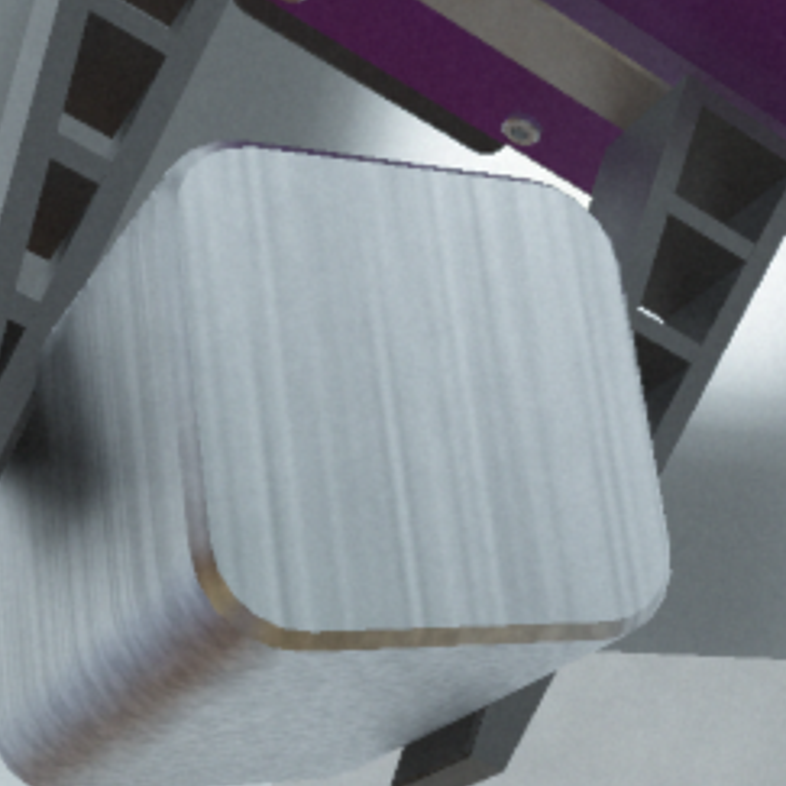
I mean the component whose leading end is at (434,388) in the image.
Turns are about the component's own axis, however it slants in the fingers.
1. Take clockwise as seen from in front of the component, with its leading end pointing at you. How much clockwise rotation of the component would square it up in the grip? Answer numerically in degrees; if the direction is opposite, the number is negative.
27

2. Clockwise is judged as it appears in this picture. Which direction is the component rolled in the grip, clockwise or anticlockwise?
anticlockwise

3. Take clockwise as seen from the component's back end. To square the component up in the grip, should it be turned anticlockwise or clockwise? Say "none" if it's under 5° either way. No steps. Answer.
anticlockwise
